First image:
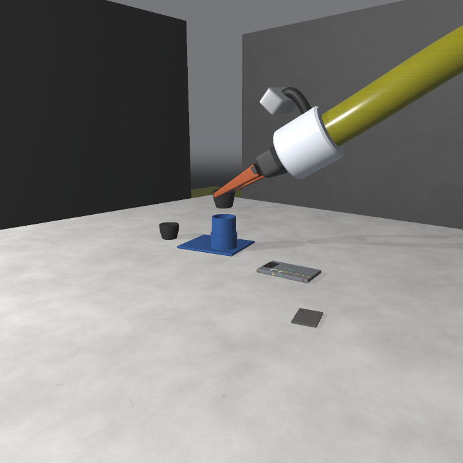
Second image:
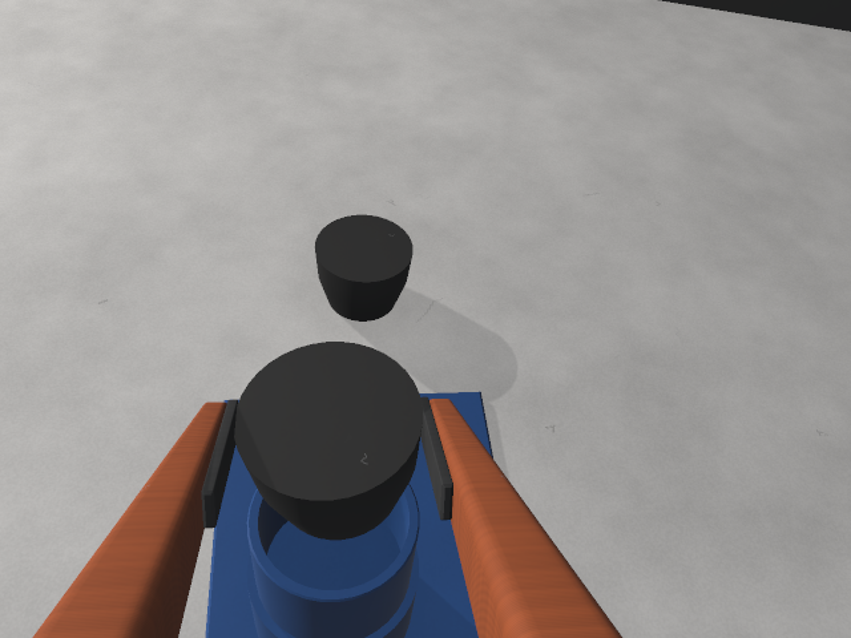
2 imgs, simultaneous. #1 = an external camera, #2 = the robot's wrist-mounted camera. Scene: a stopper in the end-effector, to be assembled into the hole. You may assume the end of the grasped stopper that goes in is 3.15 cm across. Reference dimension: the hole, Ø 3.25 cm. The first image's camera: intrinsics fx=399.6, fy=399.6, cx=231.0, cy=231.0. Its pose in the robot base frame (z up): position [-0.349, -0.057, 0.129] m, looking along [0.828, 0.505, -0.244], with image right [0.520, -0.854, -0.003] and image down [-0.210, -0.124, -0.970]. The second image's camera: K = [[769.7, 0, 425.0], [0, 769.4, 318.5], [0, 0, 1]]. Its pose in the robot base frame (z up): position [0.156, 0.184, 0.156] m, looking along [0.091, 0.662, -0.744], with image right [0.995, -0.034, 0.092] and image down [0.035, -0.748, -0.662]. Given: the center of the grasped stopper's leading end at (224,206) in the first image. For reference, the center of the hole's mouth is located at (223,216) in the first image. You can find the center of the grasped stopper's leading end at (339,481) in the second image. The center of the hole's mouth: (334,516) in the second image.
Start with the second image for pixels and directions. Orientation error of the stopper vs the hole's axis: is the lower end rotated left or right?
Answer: Right

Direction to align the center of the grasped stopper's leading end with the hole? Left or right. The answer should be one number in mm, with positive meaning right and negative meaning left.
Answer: -1.0

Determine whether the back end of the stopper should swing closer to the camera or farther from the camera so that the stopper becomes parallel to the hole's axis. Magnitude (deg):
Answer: Farther, 1 degree

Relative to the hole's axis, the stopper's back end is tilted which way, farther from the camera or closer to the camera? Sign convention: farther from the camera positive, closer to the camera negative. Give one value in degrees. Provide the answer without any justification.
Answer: -1
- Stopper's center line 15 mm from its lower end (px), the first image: (223,196)
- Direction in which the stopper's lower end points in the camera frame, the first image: [0.03, 0.95, 0.32]
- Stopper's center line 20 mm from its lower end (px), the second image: (331,427)
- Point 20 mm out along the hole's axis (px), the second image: (334,468)
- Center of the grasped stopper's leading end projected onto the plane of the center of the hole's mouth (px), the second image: (339,517)
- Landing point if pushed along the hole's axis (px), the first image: (224,216)
